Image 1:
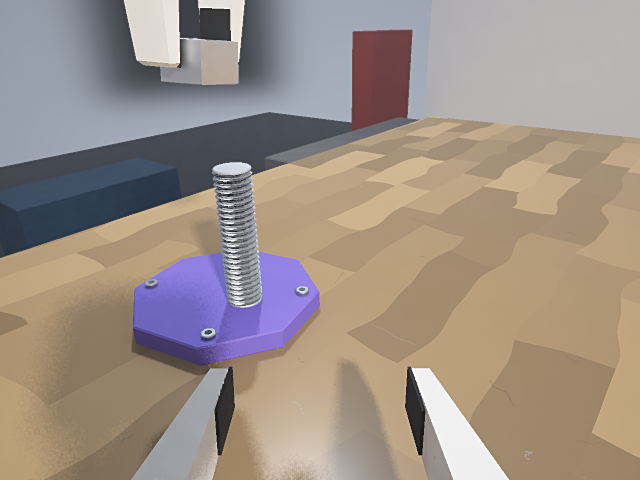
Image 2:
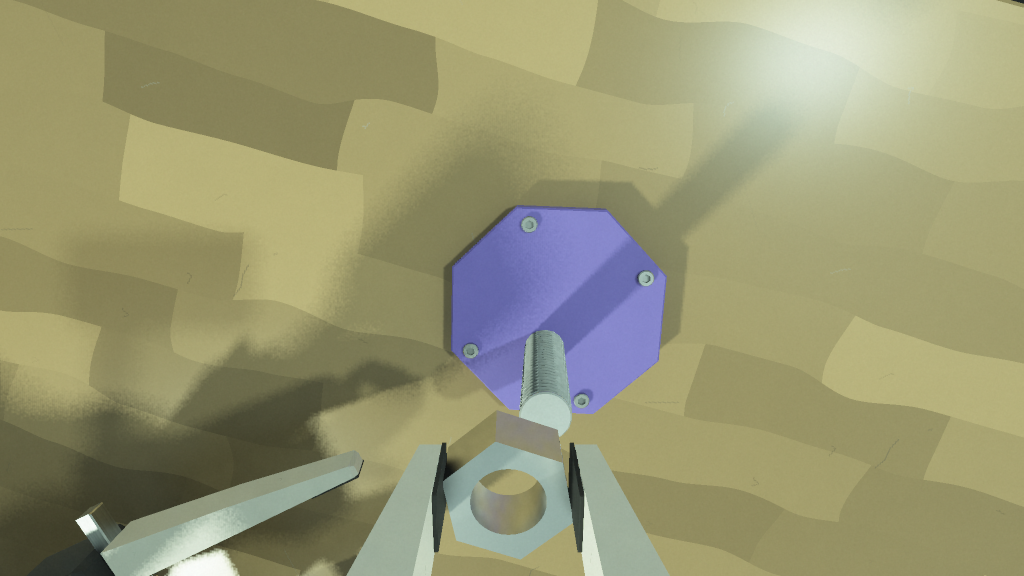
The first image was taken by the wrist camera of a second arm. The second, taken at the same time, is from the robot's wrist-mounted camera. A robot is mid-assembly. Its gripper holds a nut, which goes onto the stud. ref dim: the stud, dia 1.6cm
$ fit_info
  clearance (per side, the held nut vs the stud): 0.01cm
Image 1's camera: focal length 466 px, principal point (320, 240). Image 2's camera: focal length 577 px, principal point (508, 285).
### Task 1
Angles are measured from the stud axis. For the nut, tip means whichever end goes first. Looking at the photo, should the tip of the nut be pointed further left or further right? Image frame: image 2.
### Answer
It should be pointed further right.
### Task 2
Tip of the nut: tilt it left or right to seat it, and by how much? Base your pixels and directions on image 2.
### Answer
Right by 3°
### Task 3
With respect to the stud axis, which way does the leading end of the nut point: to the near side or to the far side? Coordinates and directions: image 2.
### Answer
Near side
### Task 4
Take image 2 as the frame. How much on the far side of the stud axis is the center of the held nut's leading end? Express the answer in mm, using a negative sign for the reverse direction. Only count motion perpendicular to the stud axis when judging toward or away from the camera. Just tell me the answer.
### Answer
-3.3
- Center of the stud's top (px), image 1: (231, 167)
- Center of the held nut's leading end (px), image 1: (199, 80)
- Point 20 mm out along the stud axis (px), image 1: (226, 116)
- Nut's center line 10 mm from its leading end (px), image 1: (198, 50)
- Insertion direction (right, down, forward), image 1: [0.02, 0.91, 0.42]
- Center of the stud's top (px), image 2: (545, 417)
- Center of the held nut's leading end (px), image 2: (508, 465)
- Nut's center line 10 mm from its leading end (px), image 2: (508, 491)
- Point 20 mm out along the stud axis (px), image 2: (546, 451)
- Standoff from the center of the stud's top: 33.6 mm
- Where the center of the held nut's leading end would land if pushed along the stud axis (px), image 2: (514, 404)
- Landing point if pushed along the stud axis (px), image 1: (210, 172)
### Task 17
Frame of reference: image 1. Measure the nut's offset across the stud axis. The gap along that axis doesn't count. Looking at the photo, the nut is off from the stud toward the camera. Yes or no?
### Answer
Yes
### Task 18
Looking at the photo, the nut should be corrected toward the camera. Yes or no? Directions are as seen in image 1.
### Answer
No
